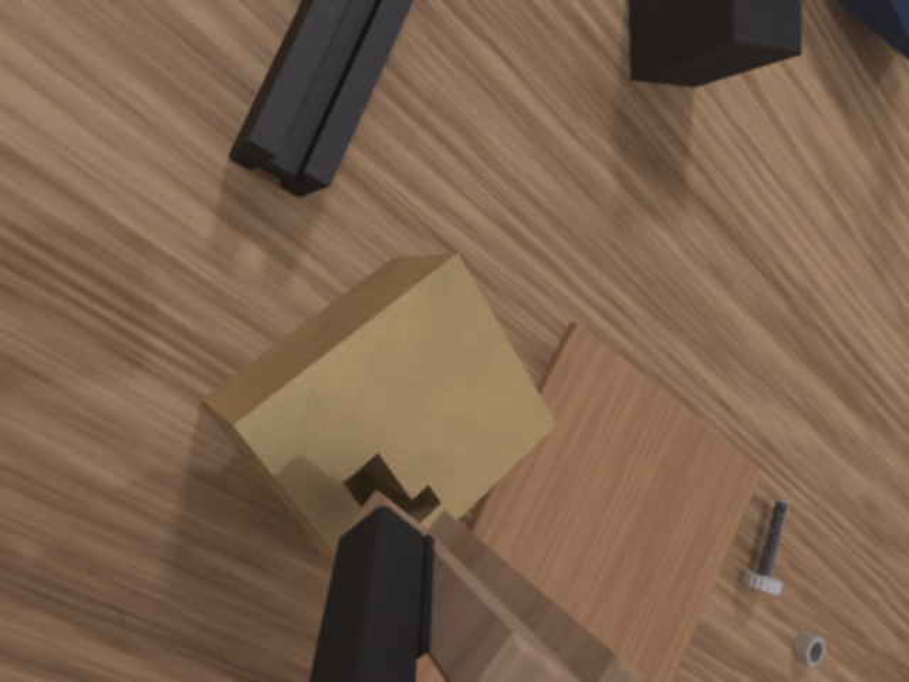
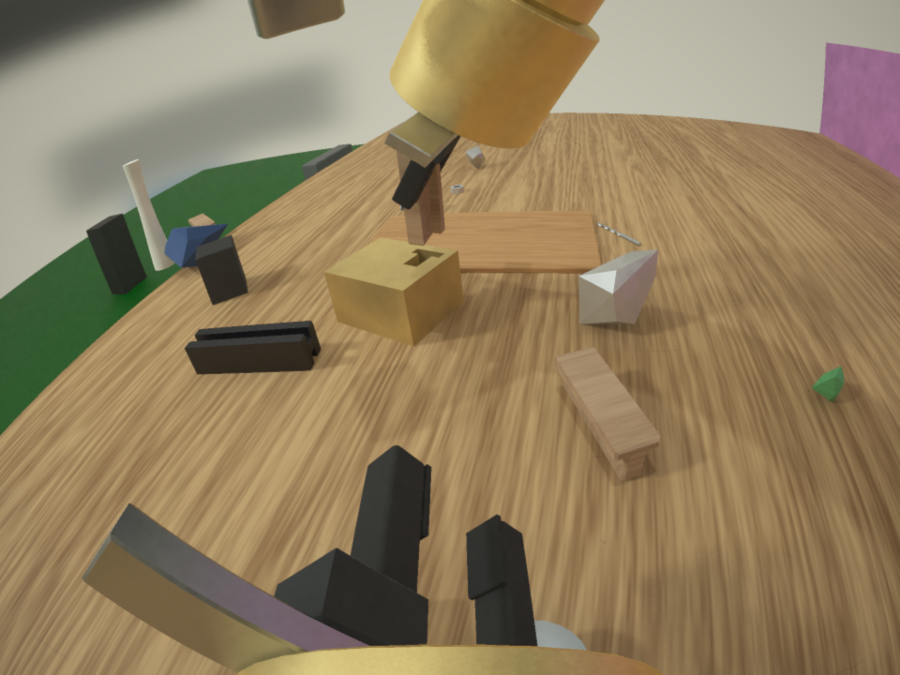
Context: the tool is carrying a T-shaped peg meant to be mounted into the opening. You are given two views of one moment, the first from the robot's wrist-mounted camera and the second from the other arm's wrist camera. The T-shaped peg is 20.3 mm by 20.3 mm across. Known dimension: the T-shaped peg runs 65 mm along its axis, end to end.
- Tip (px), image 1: (396, 534)
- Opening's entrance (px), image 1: (385, 501)
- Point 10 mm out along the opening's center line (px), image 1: (404, 514)
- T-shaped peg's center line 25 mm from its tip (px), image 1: (436, 581)
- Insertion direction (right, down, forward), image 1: [-0.50, -0.07, 0.87]
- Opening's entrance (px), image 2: (420, 258)
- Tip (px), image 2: (422, 237)
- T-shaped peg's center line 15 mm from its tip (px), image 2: (420, 214)
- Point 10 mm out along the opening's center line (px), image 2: (418, 242)
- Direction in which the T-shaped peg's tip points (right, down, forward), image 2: [0.06, 0.74, 0.67]
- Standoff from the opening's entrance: 14.5 mm
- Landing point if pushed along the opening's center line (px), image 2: (426, 259)
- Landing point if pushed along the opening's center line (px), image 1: (369, 514)

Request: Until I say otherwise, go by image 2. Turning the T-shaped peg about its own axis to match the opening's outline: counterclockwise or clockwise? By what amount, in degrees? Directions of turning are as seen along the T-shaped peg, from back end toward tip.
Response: 14° clockwise

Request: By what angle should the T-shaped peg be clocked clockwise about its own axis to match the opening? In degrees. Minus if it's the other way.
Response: 14

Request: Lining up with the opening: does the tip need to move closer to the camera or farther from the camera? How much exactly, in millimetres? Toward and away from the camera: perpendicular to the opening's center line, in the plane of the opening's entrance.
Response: 3.3 mm farther

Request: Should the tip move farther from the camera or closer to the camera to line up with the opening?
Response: Farther

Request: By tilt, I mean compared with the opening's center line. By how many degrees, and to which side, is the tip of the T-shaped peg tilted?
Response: 2° to the left

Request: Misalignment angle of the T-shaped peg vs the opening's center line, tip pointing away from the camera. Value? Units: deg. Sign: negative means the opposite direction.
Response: 8

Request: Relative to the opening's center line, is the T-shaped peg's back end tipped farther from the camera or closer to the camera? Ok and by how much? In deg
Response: 8° closer
